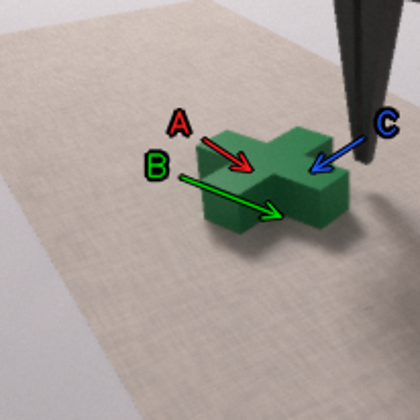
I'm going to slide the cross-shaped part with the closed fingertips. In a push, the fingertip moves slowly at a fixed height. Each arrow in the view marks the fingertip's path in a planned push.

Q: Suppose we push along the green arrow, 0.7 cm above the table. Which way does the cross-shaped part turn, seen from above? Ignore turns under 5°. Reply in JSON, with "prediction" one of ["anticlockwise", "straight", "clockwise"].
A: {"prediction": "anticlockwise"}
